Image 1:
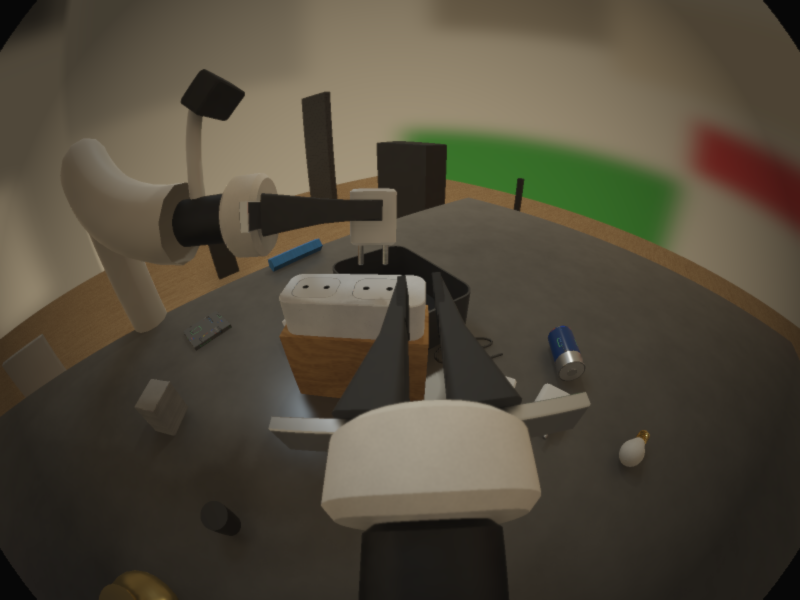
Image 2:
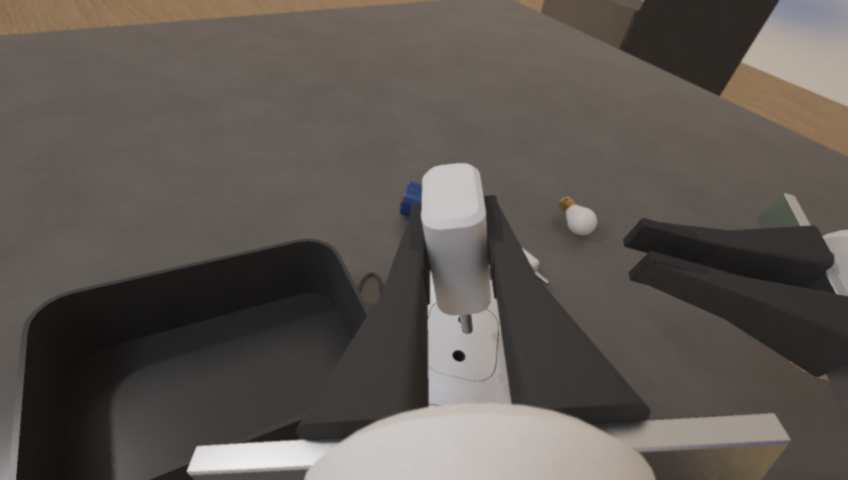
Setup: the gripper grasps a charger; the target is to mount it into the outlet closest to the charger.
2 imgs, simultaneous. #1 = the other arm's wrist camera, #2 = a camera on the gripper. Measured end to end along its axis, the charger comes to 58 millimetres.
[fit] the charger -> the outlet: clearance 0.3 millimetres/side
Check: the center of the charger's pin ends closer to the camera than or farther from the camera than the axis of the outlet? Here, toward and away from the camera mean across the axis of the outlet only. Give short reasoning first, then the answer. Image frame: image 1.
Image 1: leading end at (373, 264), outlet at (377, 288)
Image 2: leading end at (465, 311), outlet at (461, 337)
Let g be the gap along the axis, d the offset away from image 1's camera, and s the offset to the right in image 1
s ≈ -2.4 mm
In image 1 it looks 18.9 mm out along the axis: 0.85 g + 0.53 d = 18.9
In image 2 it looks -1.7 mm across the axis (right is positive): -0.95 d - 0.32 s = -1.7
Solving: g = 20.6 mm, d = 2.6 mm
Final answer: farther
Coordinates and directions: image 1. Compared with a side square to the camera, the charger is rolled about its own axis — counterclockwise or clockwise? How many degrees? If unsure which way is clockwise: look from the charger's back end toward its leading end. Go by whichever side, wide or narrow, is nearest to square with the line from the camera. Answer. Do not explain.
1 degree counterclockwise
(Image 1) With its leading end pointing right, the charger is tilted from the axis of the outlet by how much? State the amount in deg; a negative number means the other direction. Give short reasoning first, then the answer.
Leading end at (373, 264)
50 mm back along its center line: (373, 199)
If it were straight, that would be at (369, 202)
The difference has a component of 3.9 px right
At about 1.38 px/mm, that's 3.9 / 1.38 = 2.8 mm
Its back end leans asin(2.8 / 50) = 3° that way, so its leading end points left
Final answer: -3
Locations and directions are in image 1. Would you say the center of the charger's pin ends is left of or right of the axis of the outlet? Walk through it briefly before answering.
Leading end at (373, 264), outlet at (377, 288)
Gap along the axis ≈ 20.7 mm
Pushed straight in, it lands at (374, 287)
Its miss has a component of 3.0 px left
Scale that way ≈ 1.23 px/mm
Offset = 3.0 / 1.23 = 2.4 mm
Final answer: left
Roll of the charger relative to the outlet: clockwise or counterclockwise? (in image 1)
counterclockwise
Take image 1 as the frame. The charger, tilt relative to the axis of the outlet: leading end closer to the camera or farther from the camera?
closer
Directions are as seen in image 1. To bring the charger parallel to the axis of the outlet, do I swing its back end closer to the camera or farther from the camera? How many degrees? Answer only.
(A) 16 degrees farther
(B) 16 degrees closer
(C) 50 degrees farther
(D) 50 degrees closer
B
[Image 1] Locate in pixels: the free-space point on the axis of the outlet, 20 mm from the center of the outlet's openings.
(376, 266)
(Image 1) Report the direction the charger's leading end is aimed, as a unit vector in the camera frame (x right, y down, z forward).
[-0.02, 0.95, 0.31]
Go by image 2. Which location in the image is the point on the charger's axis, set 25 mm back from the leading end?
(460, 265)
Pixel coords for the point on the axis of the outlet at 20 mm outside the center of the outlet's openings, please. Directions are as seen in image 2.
(471, 308)
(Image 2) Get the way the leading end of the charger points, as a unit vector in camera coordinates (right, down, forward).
[0.14, 0.76, 0.63]
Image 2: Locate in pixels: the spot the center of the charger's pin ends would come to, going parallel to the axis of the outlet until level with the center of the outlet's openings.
(455, 341)
